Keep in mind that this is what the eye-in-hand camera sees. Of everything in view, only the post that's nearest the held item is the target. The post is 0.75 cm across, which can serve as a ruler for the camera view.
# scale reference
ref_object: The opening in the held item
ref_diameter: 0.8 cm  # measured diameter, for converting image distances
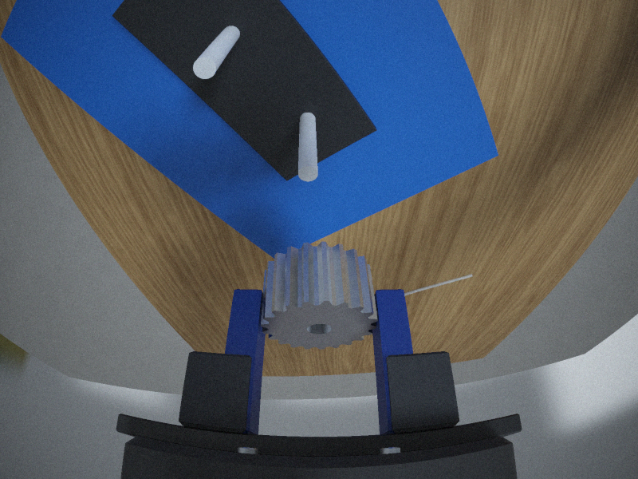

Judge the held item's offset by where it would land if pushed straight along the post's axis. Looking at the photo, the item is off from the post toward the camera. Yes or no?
No
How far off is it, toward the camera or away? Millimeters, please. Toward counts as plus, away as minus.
-18.0 mm
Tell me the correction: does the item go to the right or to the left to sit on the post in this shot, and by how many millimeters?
To the left, 2.6 millimeters
